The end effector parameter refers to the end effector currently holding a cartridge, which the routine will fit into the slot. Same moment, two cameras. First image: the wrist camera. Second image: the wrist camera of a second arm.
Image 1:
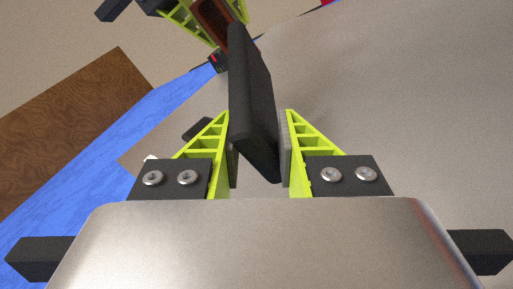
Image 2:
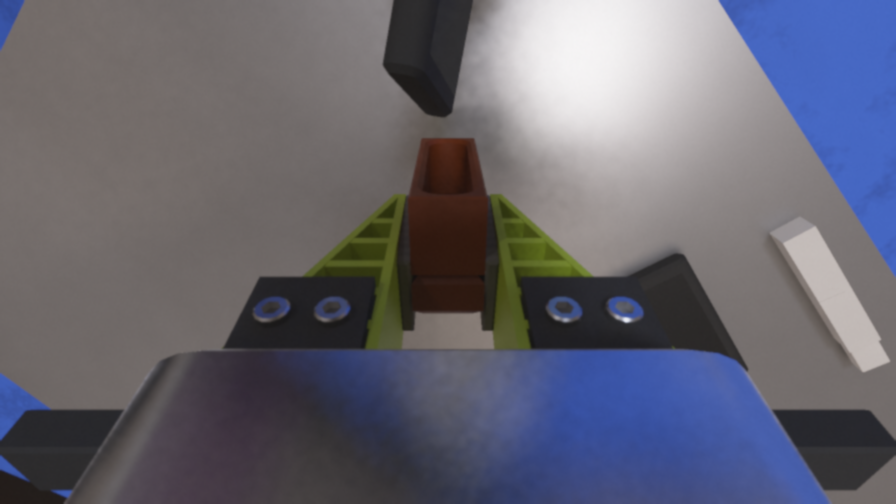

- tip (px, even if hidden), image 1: [250, 53]
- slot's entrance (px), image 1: [226, 35]
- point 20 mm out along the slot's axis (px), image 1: [222, 43]
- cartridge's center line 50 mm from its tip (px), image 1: [259, 136]
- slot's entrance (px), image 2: [448, 161]
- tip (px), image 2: [421, 98]
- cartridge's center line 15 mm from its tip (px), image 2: [434, 27]
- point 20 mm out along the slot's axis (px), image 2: [448, 53]
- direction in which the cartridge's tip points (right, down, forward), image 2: [-0.19, 0.98, 0.10]
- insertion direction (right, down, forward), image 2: [0.00, 0.89, 0.46]
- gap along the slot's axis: 10 mm
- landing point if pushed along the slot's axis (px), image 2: [422, 146]
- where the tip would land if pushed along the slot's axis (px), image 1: [250, 48]

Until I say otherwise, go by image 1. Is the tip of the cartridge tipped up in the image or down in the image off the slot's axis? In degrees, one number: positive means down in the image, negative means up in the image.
-24

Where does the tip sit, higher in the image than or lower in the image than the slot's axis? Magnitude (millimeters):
lower, 6 mm

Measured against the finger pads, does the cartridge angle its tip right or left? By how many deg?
left, 4 degrees

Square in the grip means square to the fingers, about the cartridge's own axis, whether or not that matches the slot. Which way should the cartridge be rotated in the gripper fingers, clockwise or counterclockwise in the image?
Clockwise

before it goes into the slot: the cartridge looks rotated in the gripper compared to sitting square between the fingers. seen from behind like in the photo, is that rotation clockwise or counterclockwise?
counterclockwise

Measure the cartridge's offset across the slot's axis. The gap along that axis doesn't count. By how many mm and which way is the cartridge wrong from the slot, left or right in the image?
12 mm right

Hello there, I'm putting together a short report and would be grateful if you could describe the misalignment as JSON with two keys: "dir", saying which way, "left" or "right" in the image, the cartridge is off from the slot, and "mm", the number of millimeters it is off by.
{"dir": "right", "mm": 12}

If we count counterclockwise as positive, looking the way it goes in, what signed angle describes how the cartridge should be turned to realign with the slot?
12°

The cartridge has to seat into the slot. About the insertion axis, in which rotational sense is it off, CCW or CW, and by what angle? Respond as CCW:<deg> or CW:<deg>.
CW:12

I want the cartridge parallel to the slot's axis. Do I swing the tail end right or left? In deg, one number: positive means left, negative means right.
4

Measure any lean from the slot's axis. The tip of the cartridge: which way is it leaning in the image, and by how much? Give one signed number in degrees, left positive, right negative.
4°
